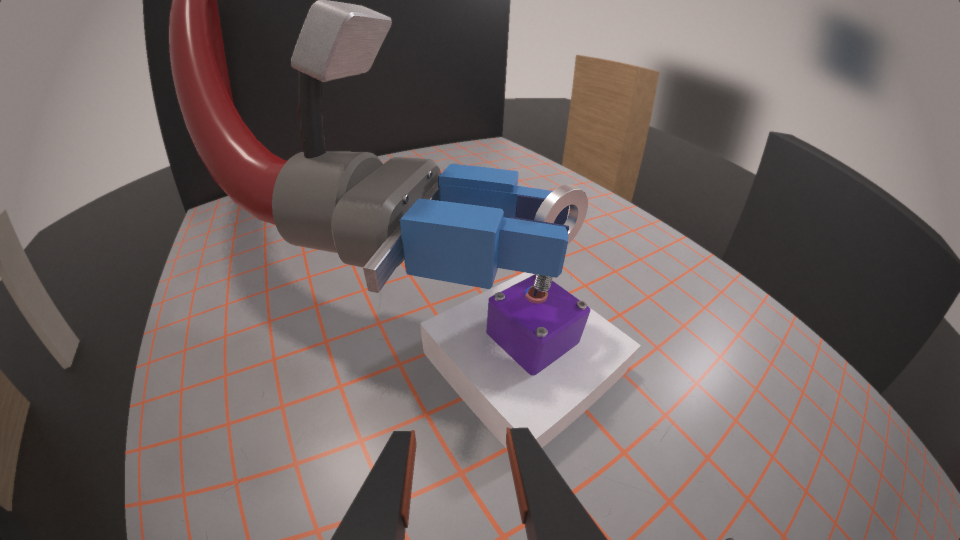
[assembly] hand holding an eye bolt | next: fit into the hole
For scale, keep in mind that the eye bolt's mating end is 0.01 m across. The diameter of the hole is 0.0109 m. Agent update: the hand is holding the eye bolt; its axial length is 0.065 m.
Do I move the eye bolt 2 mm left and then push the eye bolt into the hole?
No. Swing the eye bolt's back end 5° left and 2° closer to the camera, pivoting on its leading end. Then make that move, and guide it straight in.
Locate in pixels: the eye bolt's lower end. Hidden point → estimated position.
(541, 286)
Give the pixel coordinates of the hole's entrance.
(536, 292)
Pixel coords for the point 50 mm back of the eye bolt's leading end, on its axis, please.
(562, 213)
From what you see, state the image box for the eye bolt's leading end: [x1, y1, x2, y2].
[533, 281, 549, 292]
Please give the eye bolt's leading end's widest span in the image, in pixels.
16 px
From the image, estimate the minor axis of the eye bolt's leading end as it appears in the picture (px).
10 px
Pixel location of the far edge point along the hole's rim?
(537, 287)
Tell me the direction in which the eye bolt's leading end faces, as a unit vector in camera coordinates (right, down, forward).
[-0.13, 0.79, 0.60]
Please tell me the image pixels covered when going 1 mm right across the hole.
1.6
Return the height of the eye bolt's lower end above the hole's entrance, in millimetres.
5 mm
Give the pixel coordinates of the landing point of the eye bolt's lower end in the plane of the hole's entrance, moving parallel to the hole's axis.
(540, 293)
